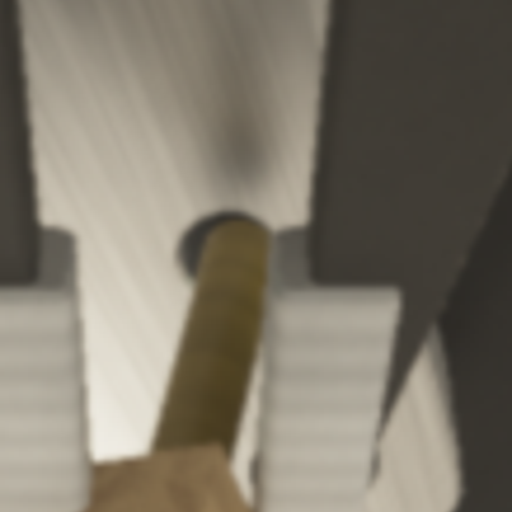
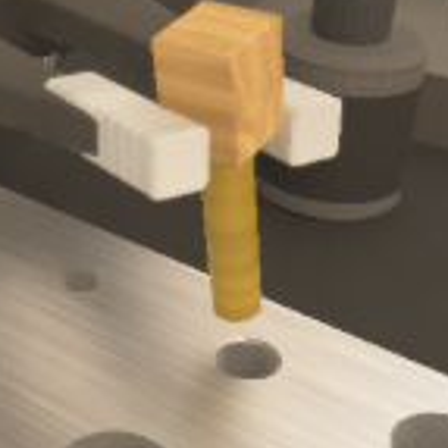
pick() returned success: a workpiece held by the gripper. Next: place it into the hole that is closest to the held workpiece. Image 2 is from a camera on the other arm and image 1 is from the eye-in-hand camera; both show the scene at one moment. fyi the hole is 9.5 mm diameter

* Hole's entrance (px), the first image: x=227, y=257
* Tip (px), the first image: x=242, y=255
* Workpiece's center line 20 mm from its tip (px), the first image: x=202, y=412
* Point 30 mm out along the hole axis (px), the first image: x=234, y=488
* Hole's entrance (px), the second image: x=246, y=357
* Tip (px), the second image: x=237, y=306
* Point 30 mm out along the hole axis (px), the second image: x=269, y=179
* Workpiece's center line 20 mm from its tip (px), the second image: x=229, y=198
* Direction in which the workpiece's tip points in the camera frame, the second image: [0.11, 0.80, 0.60]
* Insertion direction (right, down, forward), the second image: [-0.06, 0.86, 0.50]
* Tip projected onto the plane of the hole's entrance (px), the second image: x=233, y=338
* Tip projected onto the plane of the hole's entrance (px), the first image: x=241, y=213
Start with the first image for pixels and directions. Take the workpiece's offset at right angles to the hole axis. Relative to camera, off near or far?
Near
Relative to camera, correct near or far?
Far
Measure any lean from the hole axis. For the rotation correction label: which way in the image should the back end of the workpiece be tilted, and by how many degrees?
Right, 12°
